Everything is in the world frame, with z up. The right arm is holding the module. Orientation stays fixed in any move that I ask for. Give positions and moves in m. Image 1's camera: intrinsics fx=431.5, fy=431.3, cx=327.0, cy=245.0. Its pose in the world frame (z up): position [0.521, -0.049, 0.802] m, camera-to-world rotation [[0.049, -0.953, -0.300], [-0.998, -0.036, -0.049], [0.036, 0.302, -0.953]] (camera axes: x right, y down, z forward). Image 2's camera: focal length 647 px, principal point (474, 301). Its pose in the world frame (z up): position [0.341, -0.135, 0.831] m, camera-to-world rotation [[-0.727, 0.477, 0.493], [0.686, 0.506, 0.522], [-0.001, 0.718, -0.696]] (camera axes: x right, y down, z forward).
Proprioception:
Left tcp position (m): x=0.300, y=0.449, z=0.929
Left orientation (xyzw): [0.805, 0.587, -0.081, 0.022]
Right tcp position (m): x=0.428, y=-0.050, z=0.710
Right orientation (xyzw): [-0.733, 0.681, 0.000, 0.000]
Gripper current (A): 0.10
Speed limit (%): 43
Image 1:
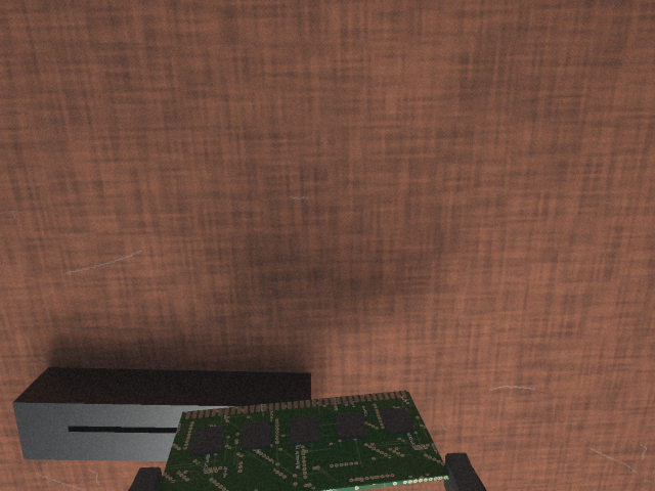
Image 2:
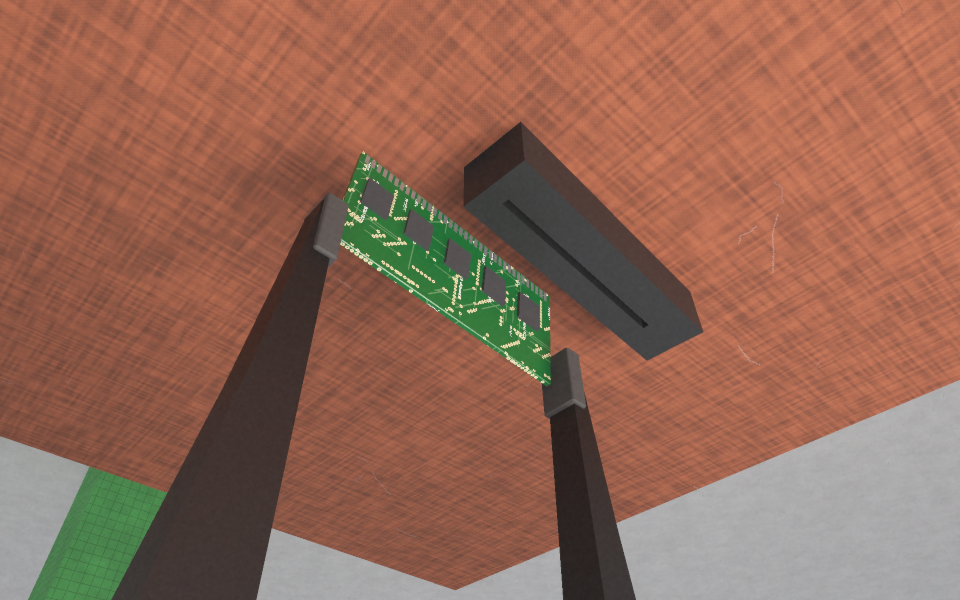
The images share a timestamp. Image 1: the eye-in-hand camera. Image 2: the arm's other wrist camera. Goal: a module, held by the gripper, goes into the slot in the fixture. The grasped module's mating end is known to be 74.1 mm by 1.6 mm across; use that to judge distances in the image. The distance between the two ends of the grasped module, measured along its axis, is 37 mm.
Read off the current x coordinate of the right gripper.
0.428 m
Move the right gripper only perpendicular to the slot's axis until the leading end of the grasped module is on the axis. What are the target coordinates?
x=0.413, y=-0.010, z=0.710
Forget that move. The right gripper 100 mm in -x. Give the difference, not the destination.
x=-0.100, y=0.000, z=0.000
